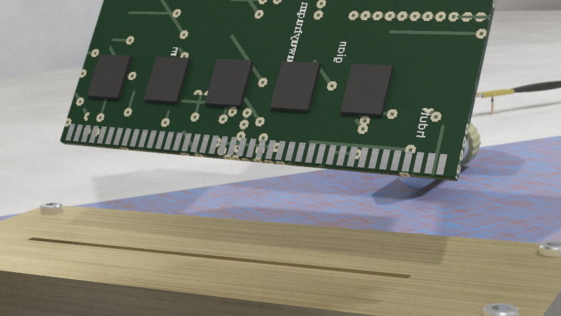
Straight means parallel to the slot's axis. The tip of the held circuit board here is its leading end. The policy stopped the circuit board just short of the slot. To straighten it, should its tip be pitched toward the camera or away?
Its tip should be pitched away from the camera.

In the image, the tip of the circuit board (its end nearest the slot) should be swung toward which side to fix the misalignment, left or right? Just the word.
right

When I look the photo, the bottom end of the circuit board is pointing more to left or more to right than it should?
left

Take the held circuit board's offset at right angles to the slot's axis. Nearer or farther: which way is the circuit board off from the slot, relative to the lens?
Nearer

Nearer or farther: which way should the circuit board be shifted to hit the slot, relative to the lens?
Farther

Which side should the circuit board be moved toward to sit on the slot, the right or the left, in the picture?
left
